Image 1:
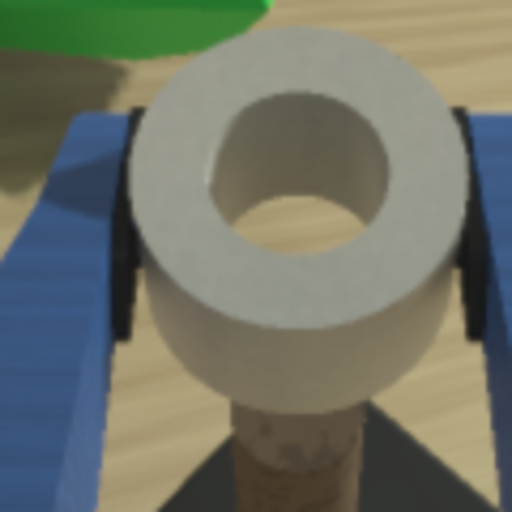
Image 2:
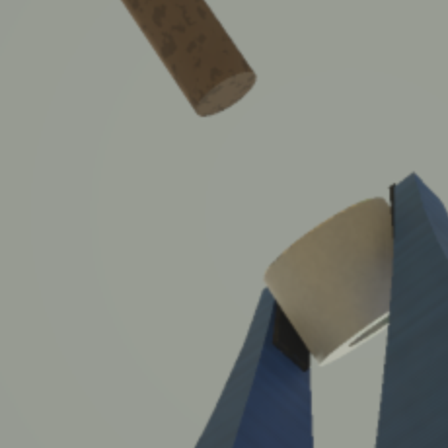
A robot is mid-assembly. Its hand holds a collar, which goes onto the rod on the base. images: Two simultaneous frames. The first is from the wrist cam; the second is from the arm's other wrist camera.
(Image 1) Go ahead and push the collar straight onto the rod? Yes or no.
Yes. It's lined up and straight, so guide it straight on.
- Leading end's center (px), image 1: (298, 270)
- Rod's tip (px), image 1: (297, 407)
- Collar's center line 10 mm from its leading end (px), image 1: (298, 193)
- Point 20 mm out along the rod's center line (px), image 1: (298, 284)
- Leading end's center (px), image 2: (323, 238)
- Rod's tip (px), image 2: (226, 94)
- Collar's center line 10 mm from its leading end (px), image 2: (369, 306)
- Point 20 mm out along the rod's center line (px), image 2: (313, 223)
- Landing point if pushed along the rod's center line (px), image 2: (226, 94)
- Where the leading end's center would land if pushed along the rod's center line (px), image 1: (297, 408)
